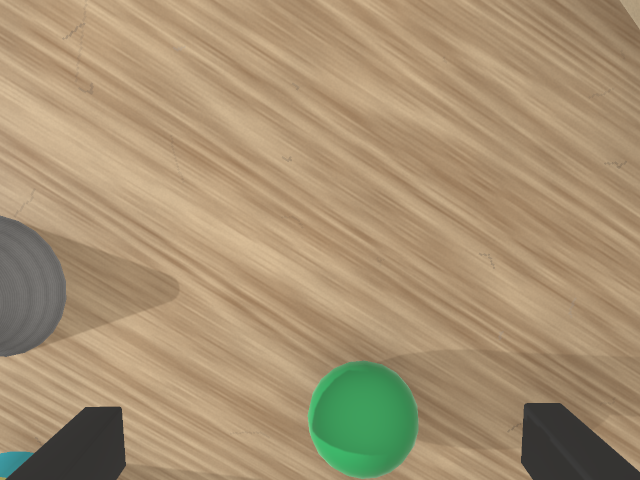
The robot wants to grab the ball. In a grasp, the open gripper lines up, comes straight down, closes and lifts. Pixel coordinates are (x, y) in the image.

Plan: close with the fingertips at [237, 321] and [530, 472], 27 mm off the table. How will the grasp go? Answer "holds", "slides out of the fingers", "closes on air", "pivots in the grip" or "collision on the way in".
slides out of the fingers
